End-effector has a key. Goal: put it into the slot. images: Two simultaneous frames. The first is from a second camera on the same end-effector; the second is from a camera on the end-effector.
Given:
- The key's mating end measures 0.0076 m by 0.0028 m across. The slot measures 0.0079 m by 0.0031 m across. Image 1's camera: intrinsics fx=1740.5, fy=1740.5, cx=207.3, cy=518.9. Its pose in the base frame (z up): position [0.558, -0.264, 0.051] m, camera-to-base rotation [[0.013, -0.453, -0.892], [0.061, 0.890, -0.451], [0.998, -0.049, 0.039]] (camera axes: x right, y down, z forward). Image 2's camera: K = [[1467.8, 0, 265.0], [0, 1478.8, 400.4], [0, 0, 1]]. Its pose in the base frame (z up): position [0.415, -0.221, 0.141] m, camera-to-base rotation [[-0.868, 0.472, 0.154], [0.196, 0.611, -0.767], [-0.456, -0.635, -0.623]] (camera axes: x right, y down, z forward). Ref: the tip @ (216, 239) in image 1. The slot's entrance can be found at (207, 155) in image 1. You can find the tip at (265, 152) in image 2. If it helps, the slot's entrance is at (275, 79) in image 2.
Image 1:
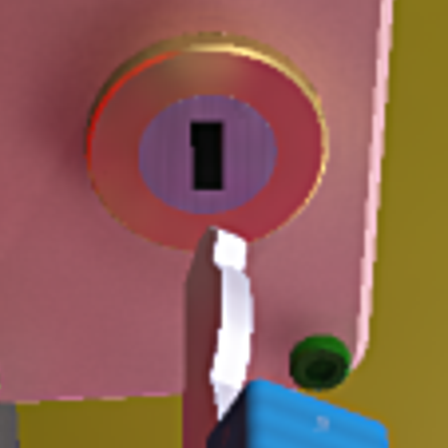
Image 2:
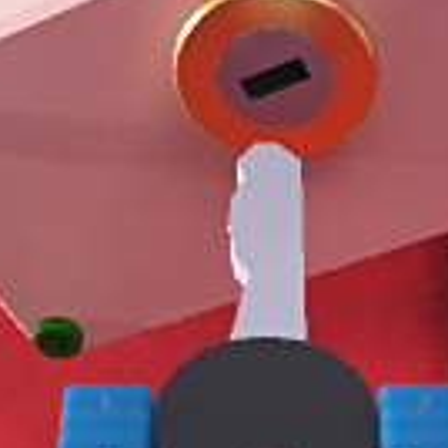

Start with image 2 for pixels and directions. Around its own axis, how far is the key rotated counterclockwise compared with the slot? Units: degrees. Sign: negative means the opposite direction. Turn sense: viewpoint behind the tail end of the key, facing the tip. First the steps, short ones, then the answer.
Across its tip, its midline runs from (255, 152) to (275, 152)
Matched to the slot, that would run from (256, 156) to (274, 149)
So it's rolled about 27° clockwise
Answer: -27

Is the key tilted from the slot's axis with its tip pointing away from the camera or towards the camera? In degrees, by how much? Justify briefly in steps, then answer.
If it were straight, the key would be seen about 38° from end-on
It's seen about 39° from end-on
Its tail end leans 39 - 38 = 1° away from the camera, so its tip points towards the camera
Answer: 1 deg towards

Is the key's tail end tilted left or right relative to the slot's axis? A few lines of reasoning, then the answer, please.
Tip at (265, 152)
30 mm back along its center line: (265, 356)
If it were straight, that would be at (239, 349)
The difference has a component of 26.7 px right
At about 10.58 px/mm, that's 26.7 / 10.58 = 2.5 mm
Its tail end leans asin(2.5 / 30) = 5° that way, so its tip points left
Answer: Right

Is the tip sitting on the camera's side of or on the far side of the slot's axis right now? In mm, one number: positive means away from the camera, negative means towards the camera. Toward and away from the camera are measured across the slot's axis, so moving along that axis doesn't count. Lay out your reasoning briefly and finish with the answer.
Image 2: tip at (265, 152), slot at (275, 79)
Image 1: tip at (216, 239), slot at (207, 155)
Let g be the gap along the axis, d the offset away from image 2's camera, and s the offset to the right in image 2
s ≈ 0.0 mm
In image 2 it looks 7.8 mm out along the axis: 0.57 g + 0.82 d = 7.8
In image 1 it looks 7.6 mm out along the axis: 0.55 g - 0.52 d + 0.65 s = 7.6
Solving: g = 13.8 mm, d = -0.1 mm
Answer: -0.1
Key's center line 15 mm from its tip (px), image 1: (217, 351)
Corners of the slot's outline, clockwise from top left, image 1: (190, 121), (223, 119), (223, 189), (191, 190)
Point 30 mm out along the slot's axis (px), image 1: (229, 352)
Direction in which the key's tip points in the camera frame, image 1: [0.00, -0.75, 0.66]
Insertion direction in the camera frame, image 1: [-0.06, -0.71, 0.70]
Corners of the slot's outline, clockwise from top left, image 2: (238, 80), (300, 56), (312, 78), (250, 101)
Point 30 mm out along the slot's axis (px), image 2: (252, 253)
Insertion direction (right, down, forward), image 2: [0.08, -0.73, 0.68]
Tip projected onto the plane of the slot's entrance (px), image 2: (275, 79)
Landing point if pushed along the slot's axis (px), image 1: (207, 156)
